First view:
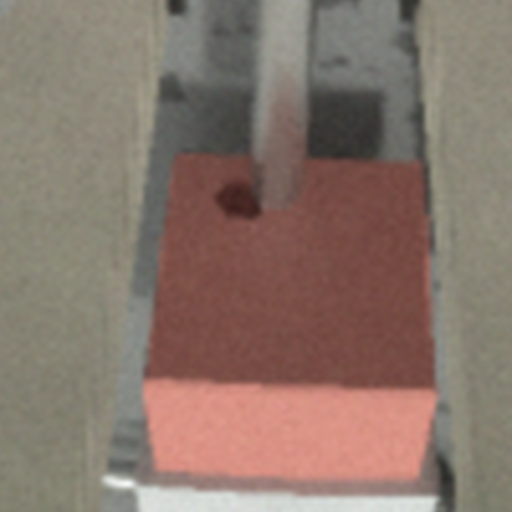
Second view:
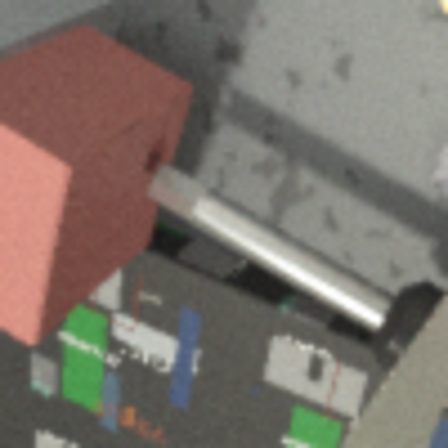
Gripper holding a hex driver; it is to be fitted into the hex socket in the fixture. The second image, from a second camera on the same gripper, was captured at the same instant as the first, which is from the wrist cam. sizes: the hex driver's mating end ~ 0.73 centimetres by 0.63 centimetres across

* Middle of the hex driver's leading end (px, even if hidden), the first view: (276, 193)
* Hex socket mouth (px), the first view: (243, 199)
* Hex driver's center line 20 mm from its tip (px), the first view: (281, 96)
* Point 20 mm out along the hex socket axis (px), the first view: (241, 102)
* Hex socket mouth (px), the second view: (156, 153)
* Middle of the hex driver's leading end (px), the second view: (157, 178)
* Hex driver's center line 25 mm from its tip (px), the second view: (273, 248)
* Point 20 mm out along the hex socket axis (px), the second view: (250, 207)
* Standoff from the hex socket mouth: 0.0014 m
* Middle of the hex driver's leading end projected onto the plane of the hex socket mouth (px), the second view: (151, 174)
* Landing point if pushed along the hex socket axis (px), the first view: (275, 199)
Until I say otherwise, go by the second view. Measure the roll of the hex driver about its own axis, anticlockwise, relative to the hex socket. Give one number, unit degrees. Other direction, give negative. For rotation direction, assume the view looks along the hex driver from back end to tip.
1
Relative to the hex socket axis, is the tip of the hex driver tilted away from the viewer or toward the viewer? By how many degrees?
1 deg toward
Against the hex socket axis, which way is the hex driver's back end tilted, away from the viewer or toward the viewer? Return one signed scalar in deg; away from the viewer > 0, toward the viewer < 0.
1
